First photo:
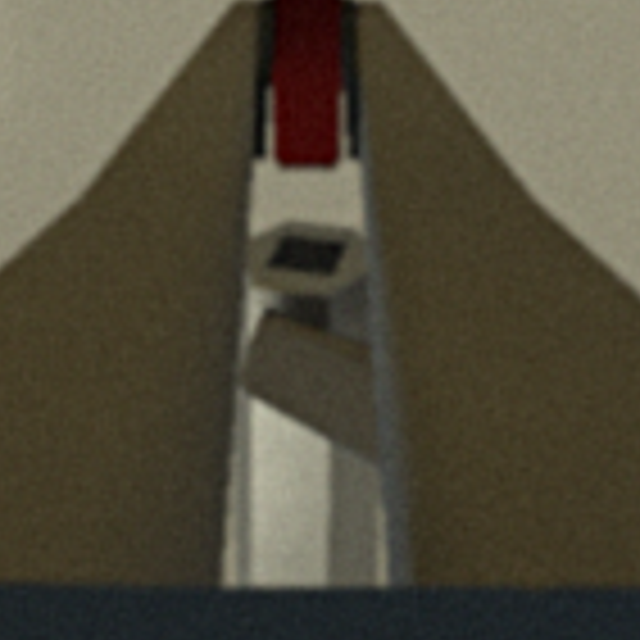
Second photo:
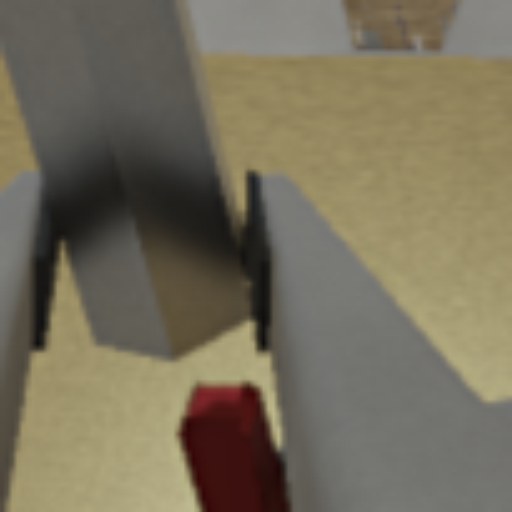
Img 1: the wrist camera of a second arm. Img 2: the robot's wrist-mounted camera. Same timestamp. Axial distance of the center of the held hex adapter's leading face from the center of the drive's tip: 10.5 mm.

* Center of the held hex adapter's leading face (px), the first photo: (307, 254)
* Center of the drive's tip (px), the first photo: (307, 160)
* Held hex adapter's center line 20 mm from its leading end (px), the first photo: (306, 435)
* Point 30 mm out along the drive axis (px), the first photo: (305, 438)
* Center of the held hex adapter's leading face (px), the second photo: (175, 304)
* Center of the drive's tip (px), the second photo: (216, 400)
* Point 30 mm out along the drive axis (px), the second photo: (134, 105)
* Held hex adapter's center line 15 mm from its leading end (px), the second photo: (132, 154)
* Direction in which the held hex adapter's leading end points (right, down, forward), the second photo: [0.22, 0.85, 0.49]
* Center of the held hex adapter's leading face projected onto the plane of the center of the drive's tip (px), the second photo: (202, 400)
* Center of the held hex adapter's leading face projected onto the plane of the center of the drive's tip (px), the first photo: (307, 154)
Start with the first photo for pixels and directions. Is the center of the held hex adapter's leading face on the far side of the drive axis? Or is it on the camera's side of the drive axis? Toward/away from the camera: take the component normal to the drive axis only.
Far side
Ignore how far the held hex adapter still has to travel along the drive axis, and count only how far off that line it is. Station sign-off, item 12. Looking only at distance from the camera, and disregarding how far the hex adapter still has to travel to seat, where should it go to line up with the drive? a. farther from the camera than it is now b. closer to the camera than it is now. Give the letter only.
b
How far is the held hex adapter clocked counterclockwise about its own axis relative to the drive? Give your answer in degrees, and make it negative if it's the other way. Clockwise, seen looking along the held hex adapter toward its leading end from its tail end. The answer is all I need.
14
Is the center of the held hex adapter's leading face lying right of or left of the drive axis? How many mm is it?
0.1 mm right
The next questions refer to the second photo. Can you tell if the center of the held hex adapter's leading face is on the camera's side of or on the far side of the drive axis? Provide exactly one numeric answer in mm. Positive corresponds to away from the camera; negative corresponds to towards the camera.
0.4
